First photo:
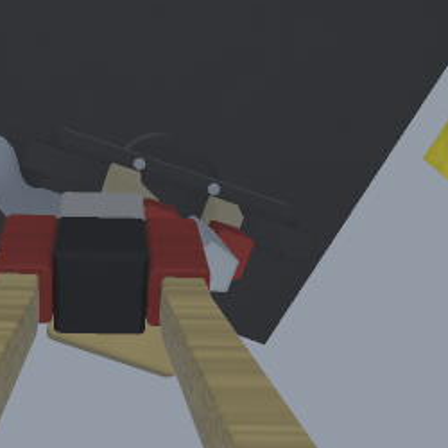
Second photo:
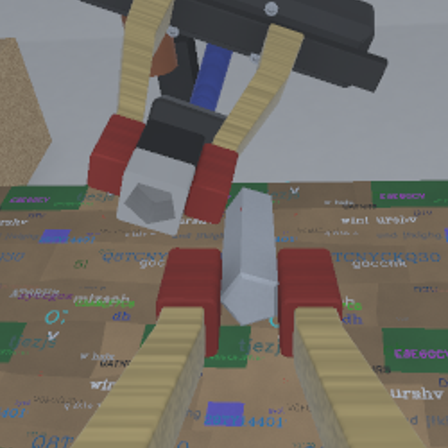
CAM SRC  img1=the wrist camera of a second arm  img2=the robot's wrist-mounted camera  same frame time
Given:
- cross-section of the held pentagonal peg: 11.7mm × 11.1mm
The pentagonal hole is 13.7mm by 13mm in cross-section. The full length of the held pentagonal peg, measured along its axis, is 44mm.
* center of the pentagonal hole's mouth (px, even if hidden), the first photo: [101, 230]
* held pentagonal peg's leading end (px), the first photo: [212, 270]
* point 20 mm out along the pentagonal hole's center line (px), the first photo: [102, 190]
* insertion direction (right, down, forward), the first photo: [0.00, 0.47, -0.88]
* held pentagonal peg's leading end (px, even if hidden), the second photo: [251, 208]
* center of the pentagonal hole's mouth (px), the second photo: [151, 204]
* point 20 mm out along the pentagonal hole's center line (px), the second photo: [130, 259]
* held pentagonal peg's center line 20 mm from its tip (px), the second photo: [251, 244]
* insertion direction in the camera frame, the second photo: [0.13, -0.69, 0.71]
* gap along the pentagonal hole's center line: 1.6 mm
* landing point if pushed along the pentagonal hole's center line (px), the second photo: [251, 204]
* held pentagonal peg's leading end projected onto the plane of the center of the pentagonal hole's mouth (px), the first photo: [213, 273]
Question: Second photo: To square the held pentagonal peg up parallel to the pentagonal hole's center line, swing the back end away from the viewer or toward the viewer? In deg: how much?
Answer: 19 degrees away
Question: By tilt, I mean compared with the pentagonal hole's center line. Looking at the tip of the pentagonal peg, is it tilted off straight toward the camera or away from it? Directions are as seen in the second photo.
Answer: Away
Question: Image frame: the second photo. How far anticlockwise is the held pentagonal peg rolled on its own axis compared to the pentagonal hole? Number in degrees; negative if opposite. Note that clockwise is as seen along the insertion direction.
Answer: 0
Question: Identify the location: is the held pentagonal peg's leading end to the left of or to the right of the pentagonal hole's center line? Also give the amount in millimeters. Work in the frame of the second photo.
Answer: 24.2 mm right
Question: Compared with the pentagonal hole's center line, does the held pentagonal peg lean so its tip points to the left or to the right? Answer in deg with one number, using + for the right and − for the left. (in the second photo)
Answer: -2
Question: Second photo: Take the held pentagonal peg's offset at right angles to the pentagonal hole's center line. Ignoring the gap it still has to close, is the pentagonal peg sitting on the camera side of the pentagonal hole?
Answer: Yes
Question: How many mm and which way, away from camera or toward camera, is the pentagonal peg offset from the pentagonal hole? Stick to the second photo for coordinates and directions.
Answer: 9.7 mm toward the camera.
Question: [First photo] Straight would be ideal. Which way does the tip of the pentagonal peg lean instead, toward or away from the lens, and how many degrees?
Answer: Toward the lens, 19°
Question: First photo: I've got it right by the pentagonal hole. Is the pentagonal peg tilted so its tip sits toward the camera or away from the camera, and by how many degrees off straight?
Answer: Tip toward the camera, 19°
